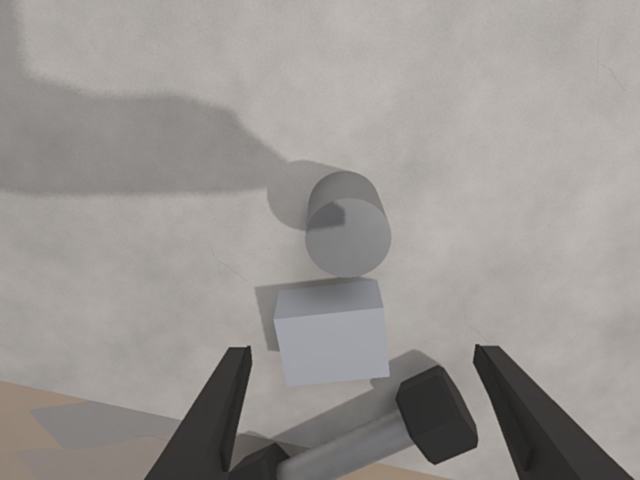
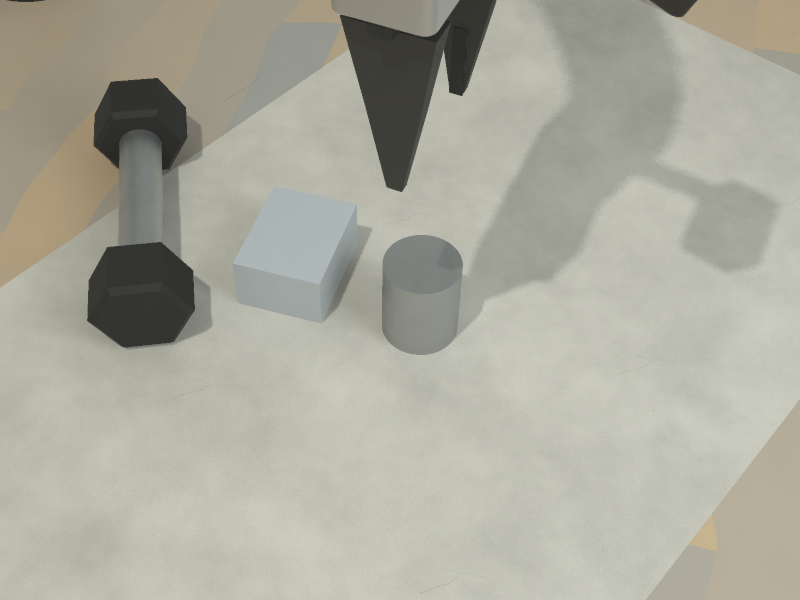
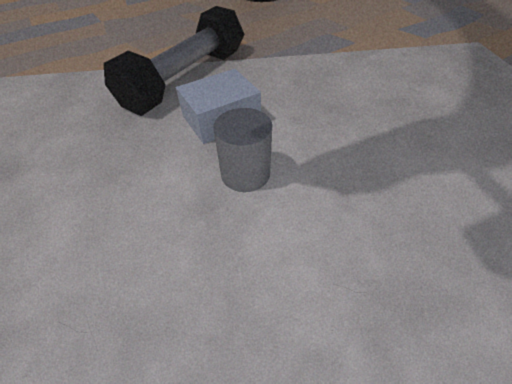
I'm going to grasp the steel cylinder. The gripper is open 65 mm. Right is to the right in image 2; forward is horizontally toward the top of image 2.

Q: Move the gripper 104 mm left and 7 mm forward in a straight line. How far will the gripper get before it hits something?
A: All the way
